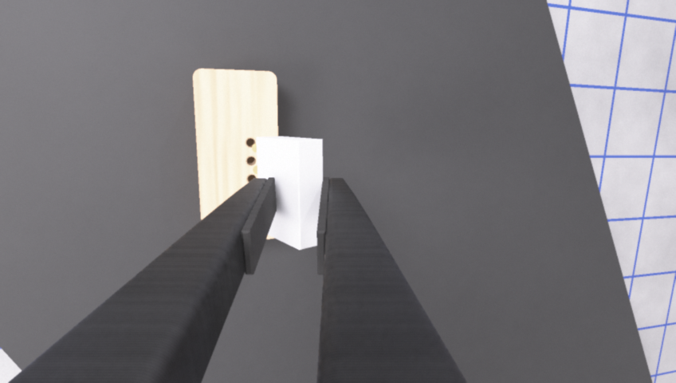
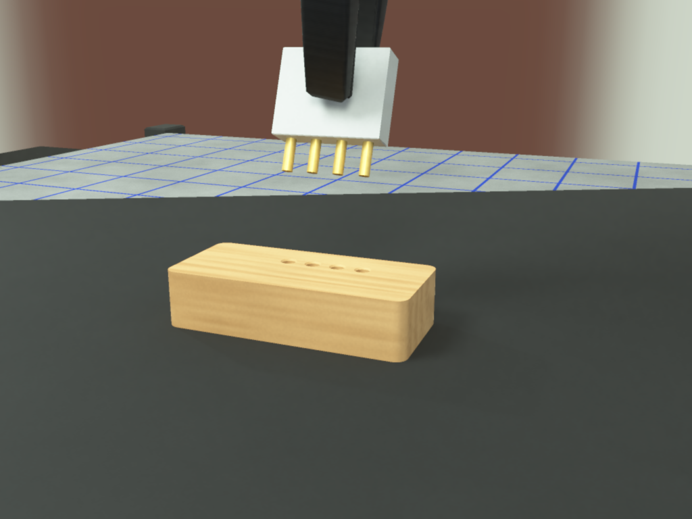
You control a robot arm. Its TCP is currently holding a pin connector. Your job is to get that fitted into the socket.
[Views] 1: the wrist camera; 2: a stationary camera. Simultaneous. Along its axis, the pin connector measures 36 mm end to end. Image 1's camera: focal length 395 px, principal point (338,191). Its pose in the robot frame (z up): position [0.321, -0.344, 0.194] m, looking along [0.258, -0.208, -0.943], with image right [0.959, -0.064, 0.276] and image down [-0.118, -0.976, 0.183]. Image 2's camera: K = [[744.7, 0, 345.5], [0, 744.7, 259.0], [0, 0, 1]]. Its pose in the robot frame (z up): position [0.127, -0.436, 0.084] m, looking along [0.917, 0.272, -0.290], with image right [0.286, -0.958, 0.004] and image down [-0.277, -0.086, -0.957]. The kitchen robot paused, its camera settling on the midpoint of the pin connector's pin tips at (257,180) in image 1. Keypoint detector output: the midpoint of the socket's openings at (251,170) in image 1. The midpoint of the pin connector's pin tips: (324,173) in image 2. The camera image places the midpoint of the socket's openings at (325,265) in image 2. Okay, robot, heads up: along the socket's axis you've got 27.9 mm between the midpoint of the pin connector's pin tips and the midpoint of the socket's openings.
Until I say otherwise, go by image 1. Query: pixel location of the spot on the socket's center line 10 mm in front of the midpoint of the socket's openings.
(253,173)

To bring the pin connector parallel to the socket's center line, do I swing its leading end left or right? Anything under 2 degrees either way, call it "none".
Right

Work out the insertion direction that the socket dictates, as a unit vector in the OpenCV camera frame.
[-0.28, -0.18, 0.94]

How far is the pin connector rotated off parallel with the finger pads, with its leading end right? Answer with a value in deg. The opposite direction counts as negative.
-37.9

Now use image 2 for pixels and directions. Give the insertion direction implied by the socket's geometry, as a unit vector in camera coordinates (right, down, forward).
[0.00, 0.96, 0.29]

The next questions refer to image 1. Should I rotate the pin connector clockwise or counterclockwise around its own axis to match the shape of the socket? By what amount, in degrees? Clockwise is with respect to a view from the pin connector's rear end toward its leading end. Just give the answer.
Clockwise, 0.6 degrees

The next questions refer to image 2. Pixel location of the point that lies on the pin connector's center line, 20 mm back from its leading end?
(333,106)

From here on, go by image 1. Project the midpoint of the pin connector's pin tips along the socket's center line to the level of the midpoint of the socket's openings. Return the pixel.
(251,170)

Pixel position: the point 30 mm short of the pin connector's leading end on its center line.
(300,191)

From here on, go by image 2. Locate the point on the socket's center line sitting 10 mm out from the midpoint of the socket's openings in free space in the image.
(324,233)

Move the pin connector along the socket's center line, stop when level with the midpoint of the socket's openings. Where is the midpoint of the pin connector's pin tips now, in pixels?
(325,265)
